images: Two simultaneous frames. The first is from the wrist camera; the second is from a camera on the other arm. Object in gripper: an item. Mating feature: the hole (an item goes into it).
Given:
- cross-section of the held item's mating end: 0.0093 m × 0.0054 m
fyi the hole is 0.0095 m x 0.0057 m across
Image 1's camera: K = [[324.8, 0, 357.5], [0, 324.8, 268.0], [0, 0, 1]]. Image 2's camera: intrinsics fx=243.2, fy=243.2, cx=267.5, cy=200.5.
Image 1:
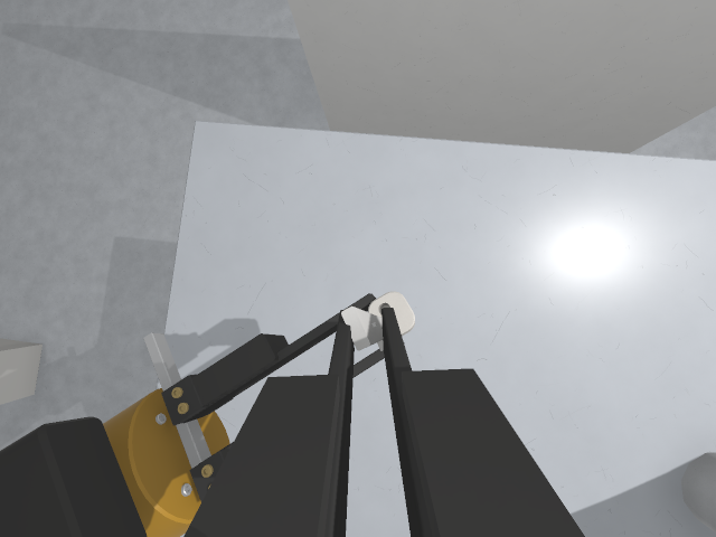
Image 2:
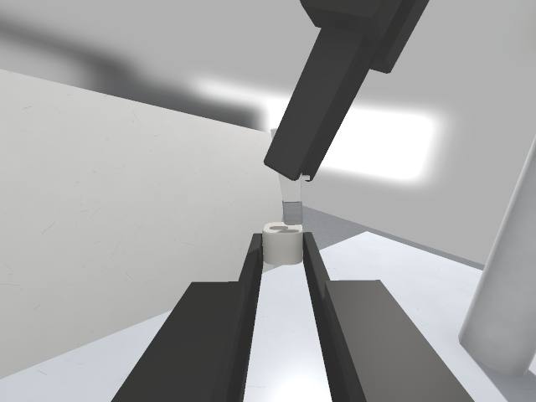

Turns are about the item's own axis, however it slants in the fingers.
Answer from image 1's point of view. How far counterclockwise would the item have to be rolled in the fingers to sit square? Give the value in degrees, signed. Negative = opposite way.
-22.9
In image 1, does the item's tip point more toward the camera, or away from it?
away
